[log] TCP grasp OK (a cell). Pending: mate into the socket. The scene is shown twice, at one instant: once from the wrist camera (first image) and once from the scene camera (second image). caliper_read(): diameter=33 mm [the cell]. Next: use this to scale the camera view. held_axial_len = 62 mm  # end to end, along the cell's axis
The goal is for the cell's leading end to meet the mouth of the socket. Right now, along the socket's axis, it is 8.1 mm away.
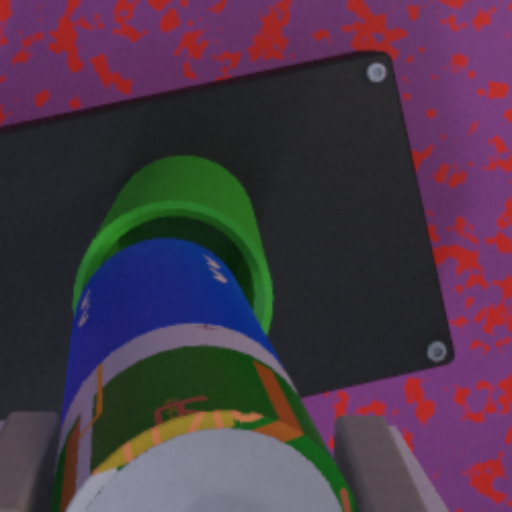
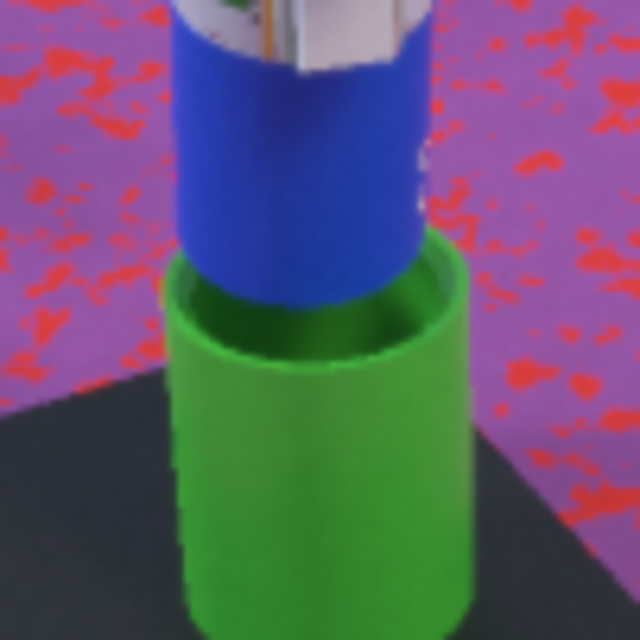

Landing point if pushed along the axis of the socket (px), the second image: (303, 276)
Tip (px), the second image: (300, 224)
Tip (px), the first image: (160, 324)
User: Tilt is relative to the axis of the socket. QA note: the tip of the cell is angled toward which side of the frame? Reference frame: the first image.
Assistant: Left
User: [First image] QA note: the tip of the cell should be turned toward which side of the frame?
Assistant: Right
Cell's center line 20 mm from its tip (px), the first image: (170, 376)
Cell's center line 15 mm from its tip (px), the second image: (301, 135)
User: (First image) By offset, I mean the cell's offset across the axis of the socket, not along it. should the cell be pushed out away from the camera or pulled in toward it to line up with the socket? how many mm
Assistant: pulled in toward the camera, 1.5 mm
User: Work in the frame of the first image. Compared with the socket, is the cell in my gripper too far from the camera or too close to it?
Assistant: It's too far from the camera.
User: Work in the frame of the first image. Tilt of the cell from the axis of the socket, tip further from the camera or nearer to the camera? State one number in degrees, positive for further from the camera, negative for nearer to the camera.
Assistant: 2
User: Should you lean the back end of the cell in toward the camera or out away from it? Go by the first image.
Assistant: away
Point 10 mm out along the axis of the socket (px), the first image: (170, 322)
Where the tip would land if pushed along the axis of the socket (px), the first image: (163, 307)
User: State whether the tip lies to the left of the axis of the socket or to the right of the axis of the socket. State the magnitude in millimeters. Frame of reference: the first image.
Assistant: Left, 1.8 mm
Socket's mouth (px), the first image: (173, 301)
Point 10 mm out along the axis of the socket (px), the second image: (312, 218)
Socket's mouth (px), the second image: (315, 282)
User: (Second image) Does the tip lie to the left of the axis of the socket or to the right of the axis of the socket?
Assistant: Left
